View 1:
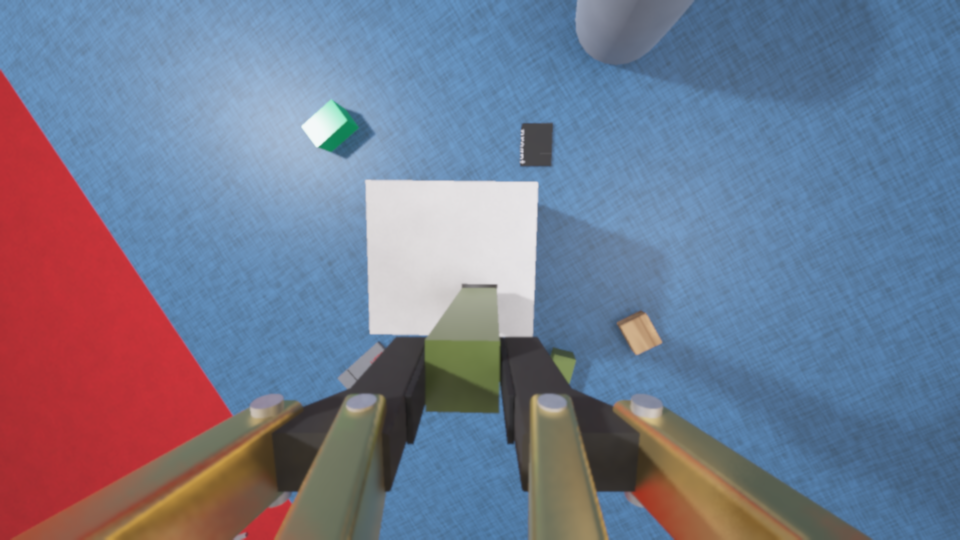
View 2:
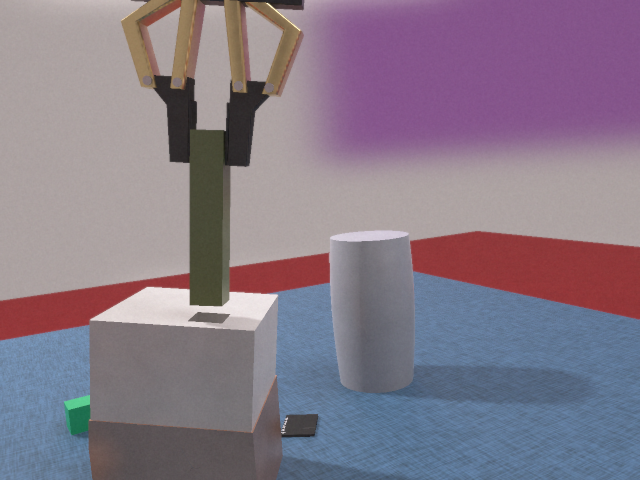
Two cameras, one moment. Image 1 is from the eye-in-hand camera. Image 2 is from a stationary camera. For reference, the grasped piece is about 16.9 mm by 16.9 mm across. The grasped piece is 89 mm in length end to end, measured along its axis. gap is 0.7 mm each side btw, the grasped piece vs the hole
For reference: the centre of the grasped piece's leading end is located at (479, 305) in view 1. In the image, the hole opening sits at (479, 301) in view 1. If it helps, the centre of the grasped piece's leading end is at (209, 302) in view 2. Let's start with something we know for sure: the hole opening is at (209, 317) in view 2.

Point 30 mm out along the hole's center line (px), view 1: (478, 317)
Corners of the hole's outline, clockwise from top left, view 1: (461, 283), (497, 284), (497, 319), (461, 318)
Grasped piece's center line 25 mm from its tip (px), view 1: (476, 316)
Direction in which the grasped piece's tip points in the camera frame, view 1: [0.04, -0.08, 1.00]
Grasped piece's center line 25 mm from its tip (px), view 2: (210, 255)
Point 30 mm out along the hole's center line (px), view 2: (210, 261)
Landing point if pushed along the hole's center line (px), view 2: (209, 317)
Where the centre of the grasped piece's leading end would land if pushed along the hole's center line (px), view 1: (479, 301)
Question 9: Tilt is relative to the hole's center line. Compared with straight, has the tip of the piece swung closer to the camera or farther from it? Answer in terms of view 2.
closer
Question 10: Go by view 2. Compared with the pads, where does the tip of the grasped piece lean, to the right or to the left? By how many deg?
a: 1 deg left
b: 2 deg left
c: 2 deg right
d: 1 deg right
c
